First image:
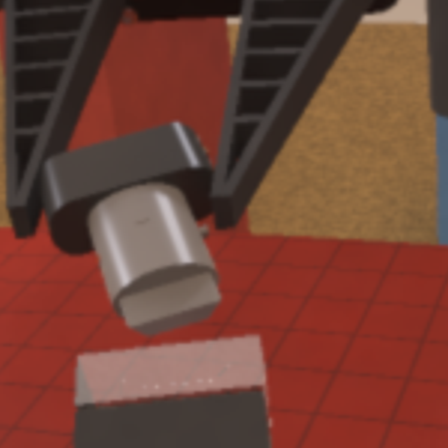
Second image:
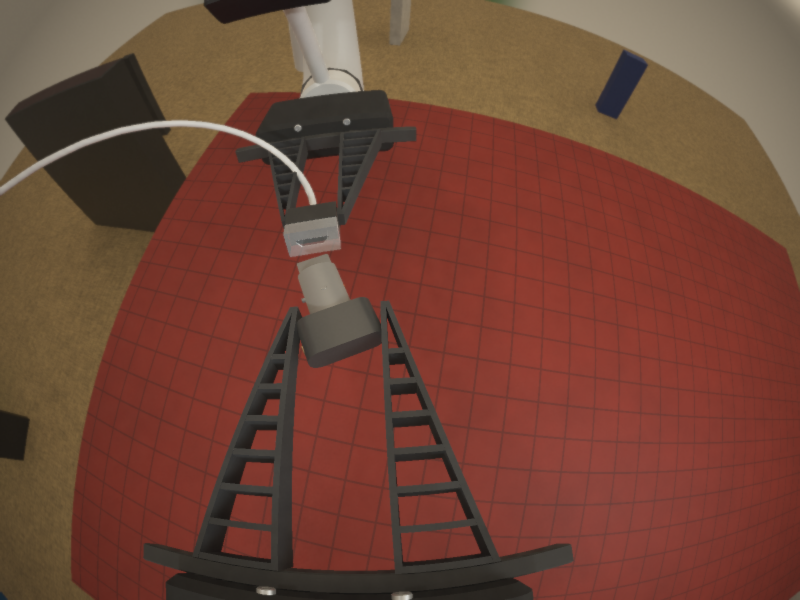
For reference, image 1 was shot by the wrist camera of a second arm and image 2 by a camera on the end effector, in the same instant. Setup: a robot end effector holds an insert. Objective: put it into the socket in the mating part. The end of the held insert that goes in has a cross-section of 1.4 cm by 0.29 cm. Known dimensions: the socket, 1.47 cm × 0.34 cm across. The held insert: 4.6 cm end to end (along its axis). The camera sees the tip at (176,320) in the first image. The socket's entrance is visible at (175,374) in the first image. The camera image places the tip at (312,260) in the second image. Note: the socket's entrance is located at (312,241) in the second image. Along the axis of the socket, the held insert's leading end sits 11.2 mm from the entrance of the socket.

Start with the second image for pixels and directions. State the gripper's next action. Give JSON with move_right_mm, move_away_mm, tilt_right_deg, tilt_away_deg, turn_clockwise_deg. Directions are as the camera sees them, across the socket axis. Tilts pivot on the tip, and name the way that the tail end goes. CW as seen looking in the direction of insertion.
{"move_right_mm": -0.4, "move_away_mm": -2.0, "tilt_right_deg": -16, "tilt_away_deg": -6, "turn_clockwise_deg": 0}
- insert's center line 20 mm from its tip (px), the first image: (148,244)
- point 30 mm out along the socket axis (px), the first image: (174,219)
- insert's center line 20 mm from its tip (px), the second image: (325,295)
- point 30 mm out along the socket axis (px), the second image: (310,286)
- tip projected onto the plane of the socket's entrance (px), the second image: (313,245)
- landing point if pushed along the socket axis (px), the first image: (177,383)

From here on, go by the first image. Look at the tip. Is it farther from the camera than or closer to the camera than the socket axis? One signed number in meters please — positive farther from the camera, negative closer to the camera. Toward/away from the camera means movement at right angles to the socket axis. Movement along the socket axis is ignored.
0.002
